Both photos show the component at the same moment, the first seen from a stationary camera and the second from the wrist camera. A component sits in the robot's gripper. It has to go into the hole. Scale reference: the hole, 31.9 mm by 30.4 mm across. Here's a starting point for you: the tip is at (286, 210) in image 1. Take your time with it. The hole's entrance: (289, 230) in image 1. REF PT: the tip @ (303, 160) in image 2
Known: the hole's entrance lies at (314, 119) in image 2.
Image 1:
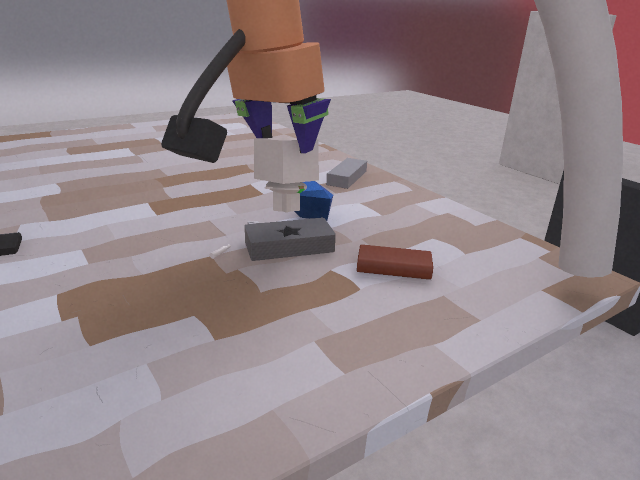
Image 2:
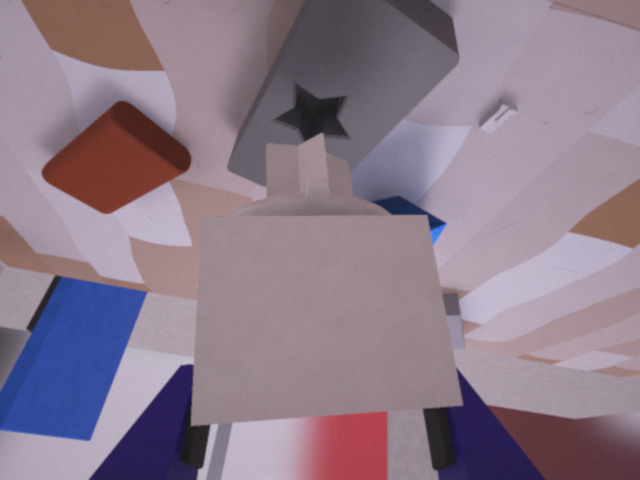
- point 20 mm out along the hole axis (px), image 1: (289, 215)
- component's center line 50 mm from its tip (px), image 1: (286, 167)
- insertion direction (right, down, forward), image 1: [-0.03, 0.89, 0.45]
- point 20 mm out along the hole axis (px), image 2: (308, 154)
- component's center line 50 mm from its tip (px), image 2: (312, 296)
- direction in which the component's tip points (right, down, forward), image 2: [-0.07, -0.91, 0.41]
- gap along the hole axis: 29 mm
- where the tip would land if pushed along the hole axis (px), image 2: (313, 108)
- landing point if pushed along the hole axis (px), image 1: (286, 232)
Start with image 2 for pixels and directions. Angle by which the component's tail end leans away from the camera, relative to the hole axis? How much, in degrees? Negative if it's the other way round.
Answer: 6
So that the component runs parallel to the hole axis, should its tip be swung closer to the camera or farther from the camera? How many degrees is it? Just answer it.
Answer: farther, 6°
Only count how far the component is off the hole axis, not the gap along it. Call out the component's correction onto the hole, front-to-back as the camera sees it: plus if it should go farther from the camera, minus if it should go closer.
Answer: +5 mm
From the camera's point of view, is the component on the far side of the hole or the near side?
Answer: The near side
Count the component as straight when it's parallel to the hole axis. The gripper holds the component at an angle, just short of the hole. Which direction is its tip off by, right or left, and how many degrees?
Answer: Left, 11 degrees
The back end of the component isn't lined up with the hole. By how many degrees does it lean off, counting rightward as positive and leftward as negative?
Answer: +11°
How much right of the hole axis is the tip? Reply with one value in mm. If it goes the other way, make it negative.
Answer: -1
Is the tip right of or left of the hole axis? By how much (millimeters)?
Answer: left, 1 mm
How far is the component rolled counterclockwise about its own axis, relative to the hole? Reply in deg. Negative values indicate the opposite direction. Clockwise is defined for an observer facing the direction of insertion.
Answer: 23
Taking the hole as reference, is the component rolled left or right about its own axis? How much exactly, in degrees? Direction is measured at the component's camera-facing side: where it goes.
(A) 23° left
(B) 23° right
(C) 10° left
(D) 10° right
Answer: A
